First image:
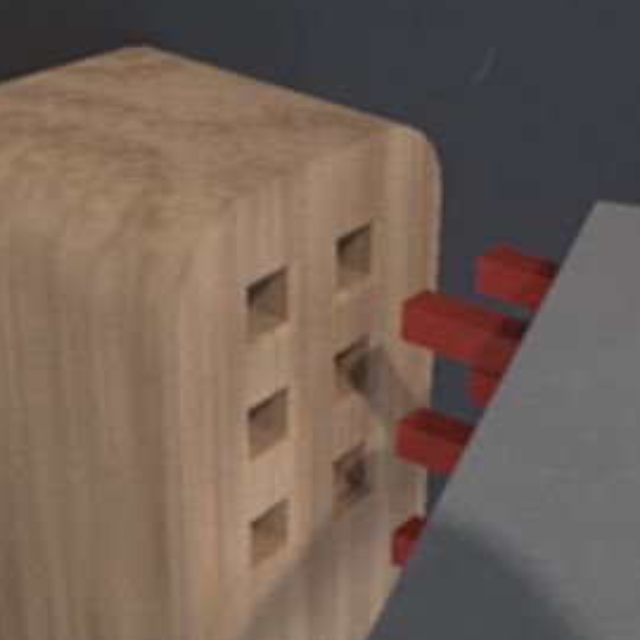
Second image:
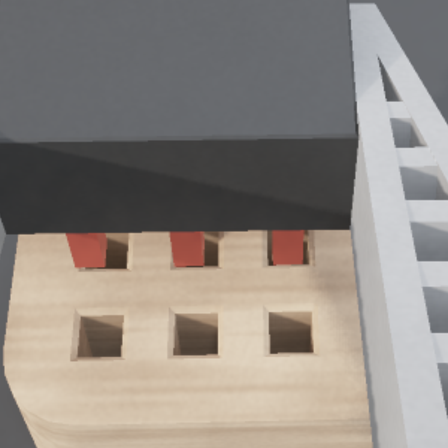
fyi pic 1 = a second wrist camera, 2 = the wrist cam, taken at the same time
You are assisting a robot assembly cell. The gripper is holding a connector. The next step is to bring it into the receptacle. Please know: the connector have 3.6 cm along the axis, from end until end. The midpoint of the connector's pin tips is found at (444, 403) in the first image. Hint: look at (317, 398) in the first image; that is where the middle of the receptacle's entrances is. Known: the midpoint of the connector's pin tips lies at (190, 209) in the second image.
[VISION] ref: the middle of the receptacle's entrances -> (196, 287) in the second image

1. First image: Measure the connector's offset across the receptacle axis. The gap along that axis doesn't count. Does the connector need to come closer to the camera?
Yes.
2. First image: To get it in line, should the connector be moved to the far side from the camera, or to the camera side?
To the camera side, 4 mm.
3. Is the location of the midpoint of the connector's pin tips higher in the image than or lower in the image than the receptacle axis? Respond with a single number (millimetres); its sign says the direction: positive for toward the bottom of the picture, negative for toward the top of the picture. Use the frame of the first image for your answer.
-4
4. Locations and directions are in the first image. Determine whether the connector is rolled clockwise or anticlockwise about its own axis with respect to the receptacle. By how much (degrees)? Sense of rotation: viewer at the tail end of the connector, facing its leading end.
0°
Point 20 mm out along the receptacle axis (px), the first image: (504, 468)
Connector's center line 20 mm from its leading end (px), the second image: (180, 120)
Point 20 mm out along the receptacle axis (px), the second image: (187, 210)
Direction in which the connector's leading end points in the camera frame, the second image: [0.00, 0.64, 0.77]
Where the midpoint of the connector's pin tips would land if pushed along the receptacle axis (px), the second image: (195, 247)
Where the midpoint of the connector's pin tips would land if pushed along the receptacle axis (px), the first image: (355, 370)
